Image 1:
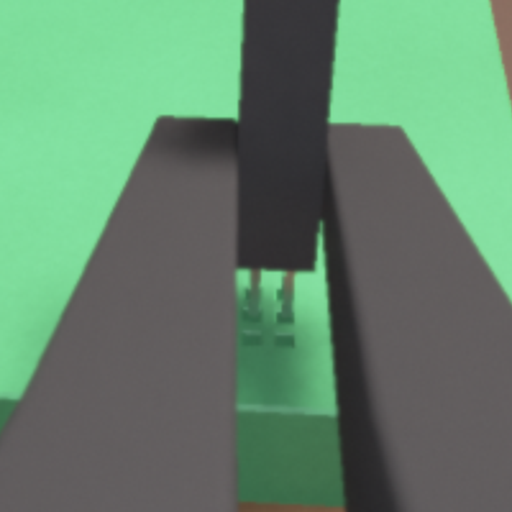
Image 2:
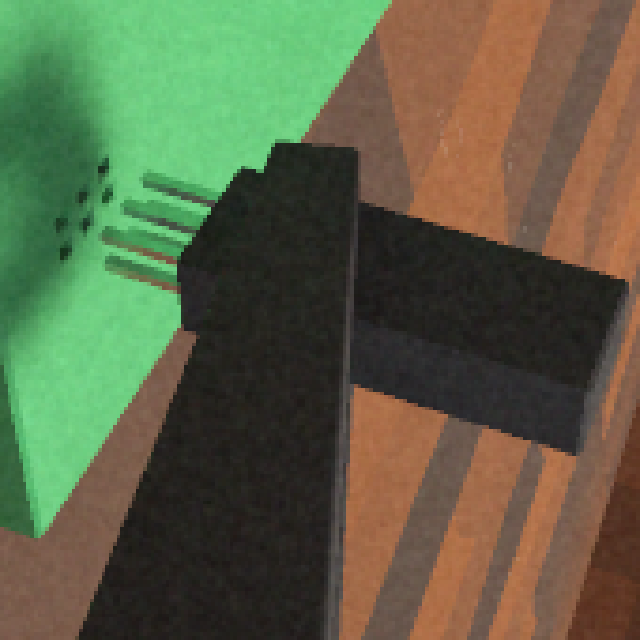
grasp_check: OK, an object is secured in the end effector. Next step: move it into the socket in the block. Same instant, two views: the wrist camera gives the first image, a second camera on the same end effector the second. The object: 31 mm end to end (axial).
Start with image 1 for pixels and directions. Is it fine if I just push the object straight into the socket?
Yes. It's lined up and straight, so slide it straight in.
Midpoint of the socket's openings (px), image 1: (268, 315)
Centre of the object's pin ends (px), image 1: (270, 289)
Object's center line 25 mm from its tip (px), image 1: (287, 23)
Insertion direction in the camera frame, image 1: [0.00, 0.80, 0.60]
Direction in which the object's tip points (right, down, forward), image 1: [0.01, 0.80, 0.60]
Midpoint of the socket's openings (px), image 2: (86, 208)
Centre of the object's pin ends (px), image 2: (126, 219)
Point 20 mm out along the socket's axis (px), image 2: (381, 300)
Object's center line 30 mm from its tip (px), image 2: (582, 360)
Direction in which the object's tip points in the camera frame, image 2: [-0.95, -0.25, 0.19]
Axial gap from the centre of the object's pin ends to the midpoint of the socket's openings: 3 mm
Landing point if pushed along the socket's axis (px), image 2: (86, 207)
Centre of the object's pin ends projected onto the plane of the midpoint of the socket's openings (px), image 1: (268, 315)
